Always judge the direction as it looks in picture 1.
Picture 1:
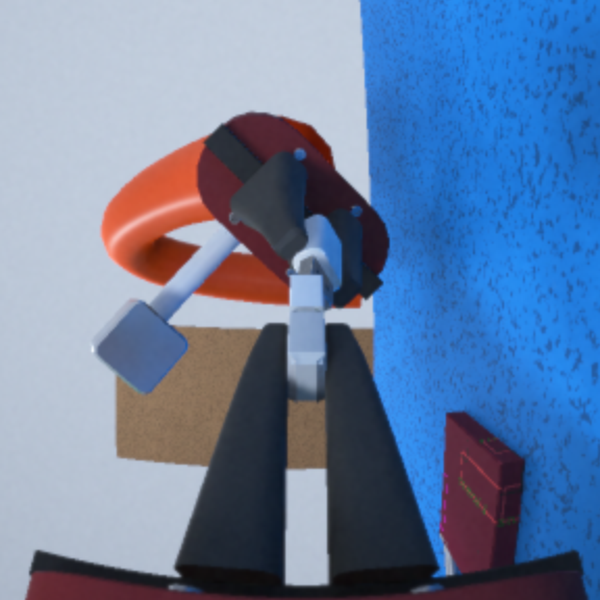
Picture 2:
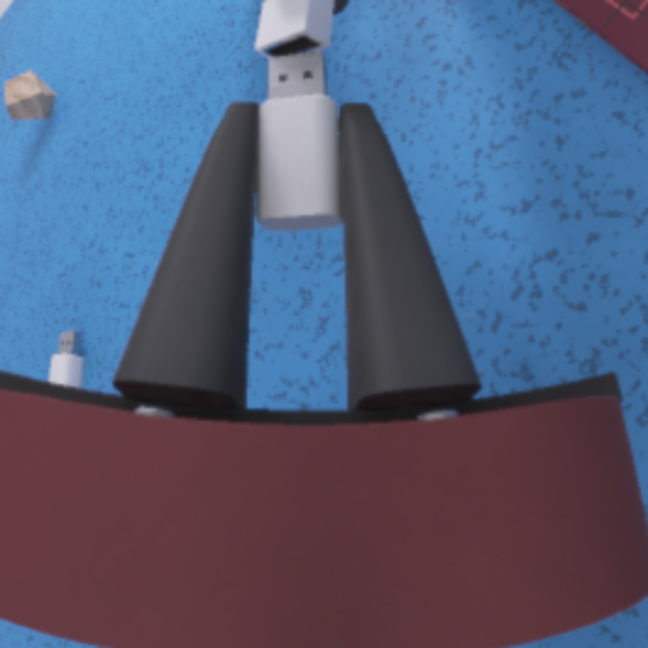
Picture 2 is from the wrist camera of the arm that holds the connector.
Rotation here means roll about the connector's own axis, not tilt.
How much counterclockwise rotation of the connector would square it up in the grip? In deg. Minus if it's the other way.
14.4
